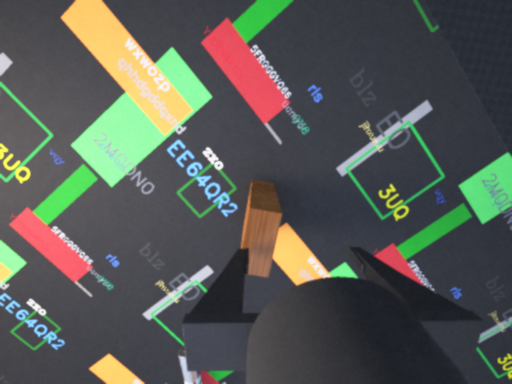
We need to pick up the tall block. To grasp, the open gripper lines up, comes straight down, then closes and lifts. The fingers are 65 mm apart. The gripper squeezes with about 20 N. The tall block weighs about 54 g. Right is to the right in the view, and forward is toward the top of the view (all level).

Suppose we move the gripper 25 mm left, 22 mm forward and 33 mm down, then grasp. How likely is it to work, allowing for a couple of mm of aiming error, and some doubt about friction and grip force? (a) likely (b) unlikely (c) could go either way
a

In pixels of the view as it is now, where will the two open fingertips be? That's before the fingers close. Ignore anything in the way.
[217, 204] and [302, 203]

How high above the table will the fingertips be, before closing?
58 mm
